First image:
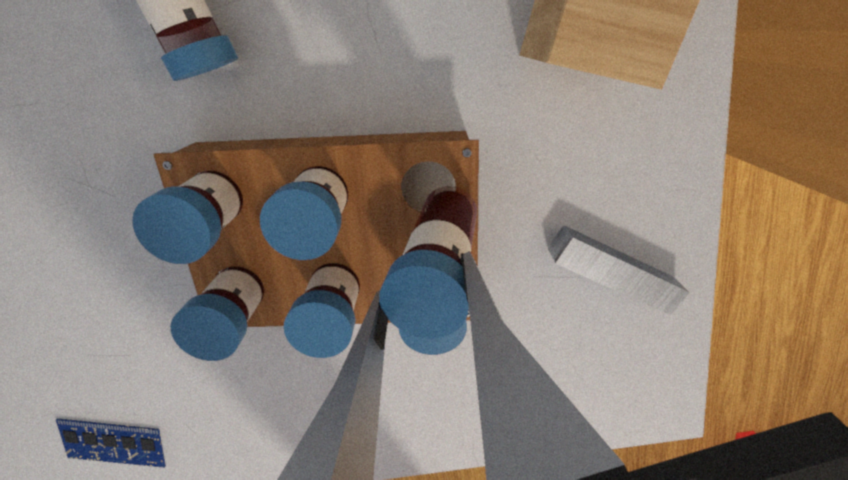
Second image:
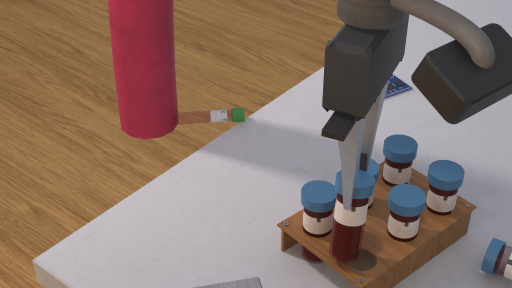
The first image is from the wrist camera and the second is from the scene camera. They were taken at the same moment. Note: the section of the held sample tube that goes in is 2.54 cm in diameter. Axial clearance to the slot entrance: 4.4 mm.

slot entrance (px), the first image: (428, 188)
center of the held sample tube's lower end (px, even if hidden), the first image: (450, 209)
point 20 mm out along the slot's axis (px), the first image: (428, 203)
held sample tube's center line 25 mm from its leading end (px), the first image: (443, 235)
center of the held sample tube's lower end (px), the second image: (344, 254)
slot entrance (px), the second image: (361, 259)
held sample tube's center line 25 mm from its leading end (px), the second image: (348, 228)
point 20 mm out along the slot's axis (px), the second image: (362, 241)
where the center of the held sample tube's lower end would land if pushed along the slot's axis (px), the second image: (343, 258)
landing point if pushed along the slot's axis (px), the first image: (450, 206)
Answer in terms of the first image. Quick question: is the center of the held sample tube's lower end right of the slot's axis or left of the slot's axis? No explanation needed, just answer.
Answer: right
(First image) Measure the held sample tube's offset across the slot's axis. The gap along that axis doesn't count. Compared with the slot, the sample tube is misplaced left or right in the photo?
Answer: Right
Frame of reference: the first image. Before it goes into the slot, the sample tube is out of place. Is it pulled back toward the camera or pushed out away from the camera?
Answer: Pushed out
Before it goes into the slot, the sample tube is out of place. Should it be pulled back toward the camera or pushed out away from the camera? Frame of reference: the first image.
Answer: Pulled back
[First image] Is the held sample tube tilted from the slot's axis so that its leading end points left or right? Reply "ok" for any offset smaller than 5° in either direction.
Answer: right
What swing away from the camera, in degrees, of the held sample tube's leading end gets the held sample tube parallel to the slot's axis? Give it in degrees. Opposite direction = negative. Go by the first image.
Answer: 4
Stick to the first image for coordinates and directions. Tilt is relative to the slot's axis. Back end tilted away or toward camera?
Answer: away
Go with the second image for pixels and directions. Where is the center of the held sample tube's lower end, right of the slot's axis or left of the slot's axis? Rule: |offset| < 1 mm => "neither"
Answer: left
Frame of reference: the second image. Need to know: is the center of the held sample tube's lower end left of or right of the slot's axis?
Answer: left
